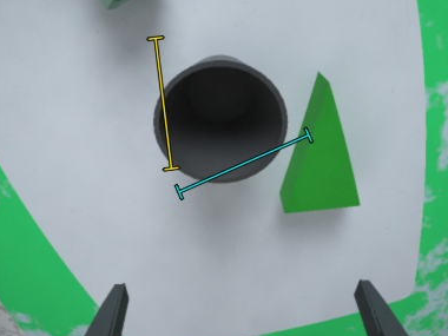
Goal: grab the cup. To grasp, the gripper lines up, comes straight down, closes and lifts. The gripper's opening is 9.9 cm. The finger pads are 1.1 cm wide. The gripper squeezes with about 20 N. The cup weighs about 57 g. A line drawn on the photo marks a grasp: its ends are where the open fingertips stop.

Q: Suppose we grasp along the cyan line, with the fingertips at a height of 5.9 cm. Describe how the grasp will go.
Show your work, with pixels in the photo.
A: Open fingertips: (179, 192) and (308, 135)
Way in: clear.
The fingers overlap it by 1.3 cm from their tips.
They only catch its edge, so the first finger pushes it aside.
Answer: A finger catches its edge, and pushes it aside.
